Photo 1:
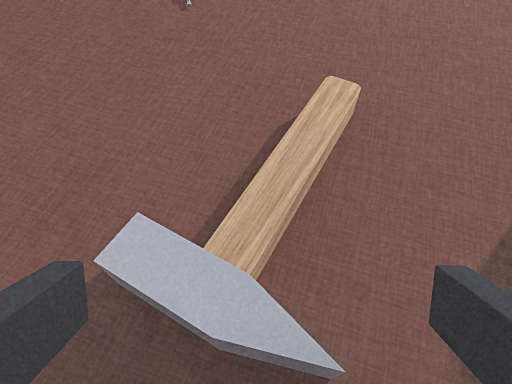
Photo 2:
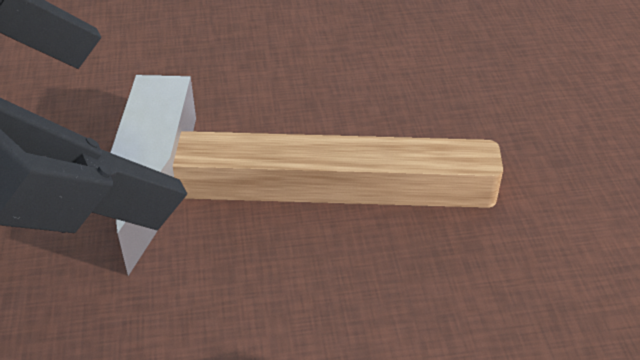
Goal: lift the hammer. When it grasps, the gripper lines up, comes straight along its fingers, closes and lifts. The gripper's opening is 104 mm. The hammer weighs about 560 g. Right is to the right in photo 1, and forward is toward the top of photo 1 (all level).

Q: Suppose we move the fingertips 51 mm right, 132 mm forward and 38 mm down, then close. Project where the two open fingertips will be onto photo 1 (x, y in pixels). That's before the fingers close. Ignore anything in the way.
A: [254, 102] and [418, 103]

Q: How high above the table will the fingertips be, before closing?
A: 22 mm

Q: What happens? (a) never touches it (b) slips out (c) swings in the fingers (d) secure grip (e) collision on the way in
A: b

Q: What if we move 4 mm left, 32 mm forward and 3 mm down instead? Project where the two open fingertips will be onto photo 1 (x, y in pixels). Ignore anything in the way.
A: [104, 206] and [389, 209]

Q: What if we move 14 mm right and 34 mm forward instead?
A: [154, 198] and [442, 201]
